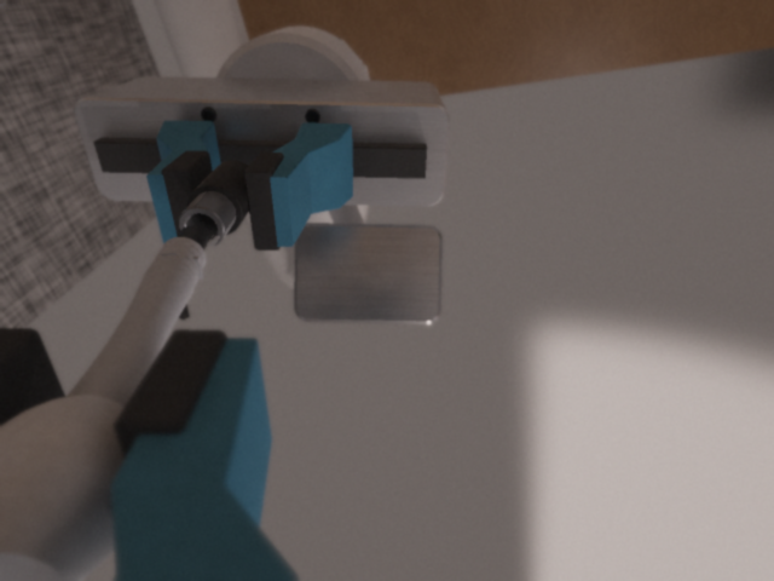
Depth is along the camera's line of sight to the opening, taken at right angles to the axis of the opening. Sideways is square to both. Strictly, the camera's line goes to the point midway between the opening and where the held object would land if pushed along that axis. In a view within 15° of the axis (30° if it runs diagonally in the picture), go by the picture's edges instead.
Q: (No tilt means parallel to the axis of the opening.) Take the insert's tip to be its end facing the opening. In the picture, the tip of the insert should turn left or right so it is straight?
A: right
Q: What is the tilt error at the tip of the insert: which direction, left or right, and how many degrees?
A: Left, 4.7°
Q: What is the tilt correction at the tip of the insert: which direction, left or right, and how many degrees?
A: Right, 4.7°
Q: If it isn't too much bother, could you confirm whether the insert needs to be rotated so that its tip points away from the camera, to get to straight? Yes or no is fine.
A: No
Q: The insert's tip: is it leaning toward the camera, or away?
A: away
